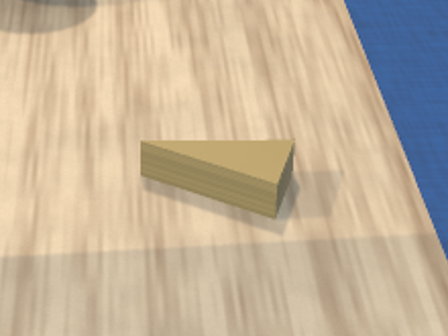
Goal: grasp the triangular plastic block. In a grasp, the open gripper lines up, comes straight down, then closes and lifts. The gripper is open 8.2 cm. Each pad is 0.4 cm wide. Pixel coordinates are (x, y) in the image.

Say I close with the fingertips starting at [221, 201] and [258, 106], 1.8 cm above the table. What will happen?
A finger catches its edge, and pushes it aside.
